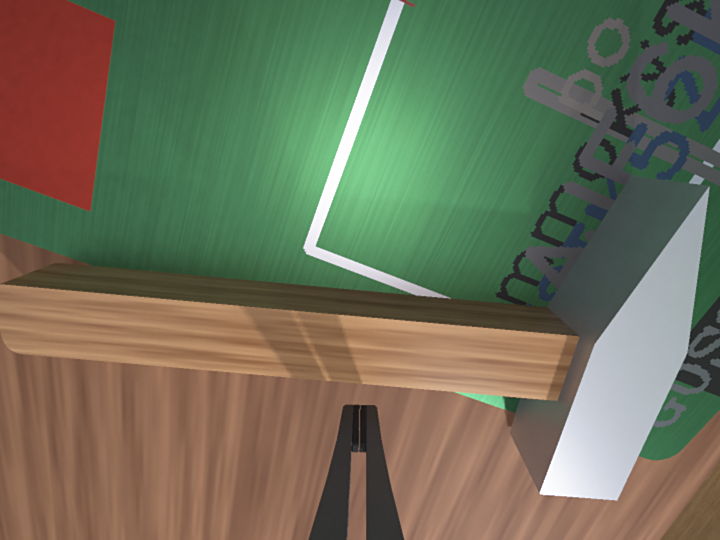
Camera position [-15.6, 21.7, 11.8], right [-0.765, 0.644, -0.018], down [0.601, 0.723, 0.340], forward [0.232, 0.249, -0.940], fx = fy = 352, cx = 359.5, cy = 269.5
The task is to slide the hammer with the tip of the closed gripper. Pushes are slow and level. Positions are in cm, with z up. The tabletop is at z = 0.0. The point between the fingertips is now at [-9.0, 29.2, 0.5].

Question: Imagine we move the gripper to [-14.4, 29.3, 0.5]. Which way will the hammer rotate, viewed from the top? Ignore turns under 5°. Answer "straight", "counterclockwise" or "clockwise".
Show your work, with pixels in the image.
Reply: The push goes from [360, 408] to [475, 333].
In the image, it goes mostly right.
The center of mass is at [562, 366]. Projected to the push's height, it's at [551, 352].
The push's line passes above the center of mass.
Pushing right, above the center of mass, turns it clockwise.
Answer: clockwise
